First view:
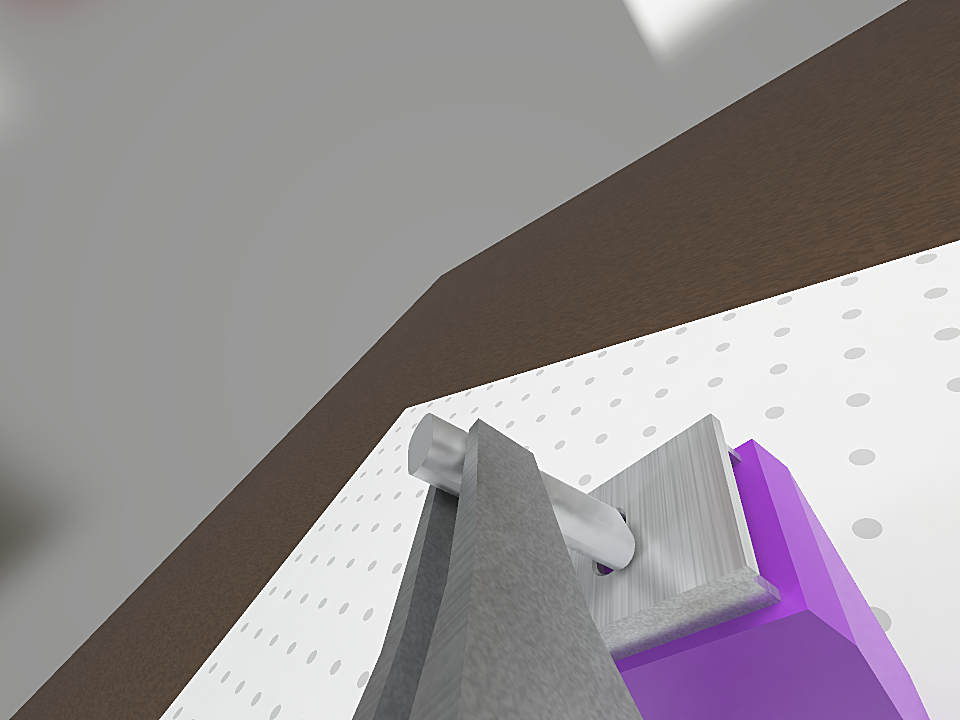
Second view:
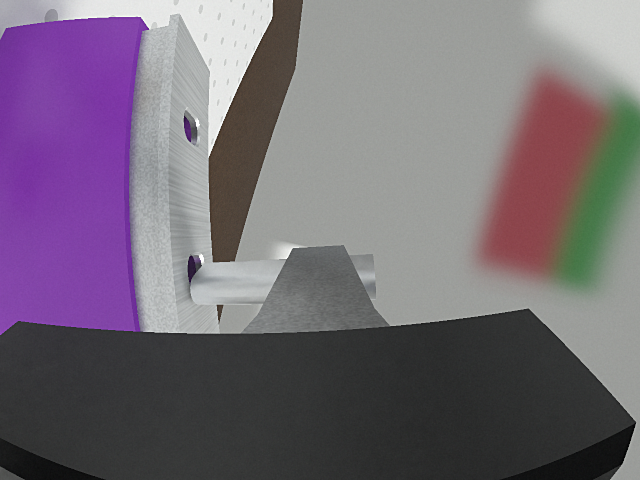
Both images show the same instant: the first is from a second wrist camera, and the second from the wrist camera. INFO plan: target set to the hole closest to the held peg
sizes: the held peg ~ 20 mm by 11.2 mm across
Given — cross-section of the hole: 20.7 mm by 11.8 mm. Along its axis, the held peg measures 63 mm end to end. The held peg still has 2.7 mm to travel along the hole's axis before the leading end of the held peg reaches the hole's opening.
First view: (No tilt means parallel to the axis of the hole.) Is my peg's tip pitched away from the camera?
Yes.
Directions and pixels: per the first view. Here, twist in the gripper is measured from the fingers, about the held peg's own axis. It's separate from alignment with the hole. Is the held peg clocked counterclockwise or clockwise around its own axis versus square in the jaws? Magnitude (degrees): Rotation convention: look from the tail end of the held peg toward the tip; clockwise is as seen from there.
counterclockwise, 5°
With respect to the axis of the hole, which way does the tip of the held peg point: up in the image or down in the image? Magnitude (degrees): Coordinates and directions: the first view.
up, 8°
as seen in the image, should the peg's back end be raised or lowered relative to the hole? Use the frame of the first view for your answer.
it should be raised.
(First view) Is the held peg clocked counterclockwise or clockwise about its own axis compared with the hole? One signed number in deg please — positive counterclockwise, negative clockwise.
21
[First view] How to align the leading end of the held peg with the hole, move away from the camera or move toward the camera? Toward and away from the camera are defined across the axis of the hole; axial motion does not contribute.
away
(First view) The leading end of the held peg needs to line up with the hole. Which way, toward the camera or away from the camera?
away
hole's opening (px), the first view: (608, 540)
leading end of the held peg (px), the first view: (613, 537)
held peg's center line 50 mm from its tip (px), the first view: (465, 464)
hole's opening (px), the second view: (197, 270)
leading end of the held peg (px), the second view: (202, 282)
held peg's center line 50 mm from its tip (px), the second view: (335, 278)
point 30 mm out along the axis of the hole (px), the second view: (273, 266)
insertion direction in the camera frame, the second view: [-1.00, 0.06, -0.06]
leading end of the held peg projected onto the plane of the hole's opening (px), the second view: (195, 283)
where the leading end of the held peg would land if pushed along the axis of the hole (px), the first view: (620, 542)
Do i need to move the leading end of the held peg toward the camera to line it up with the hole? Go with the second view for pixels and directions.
no
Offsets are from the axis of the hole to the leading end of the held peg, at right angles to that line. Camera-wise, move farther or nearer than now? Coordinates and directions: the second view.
Farther
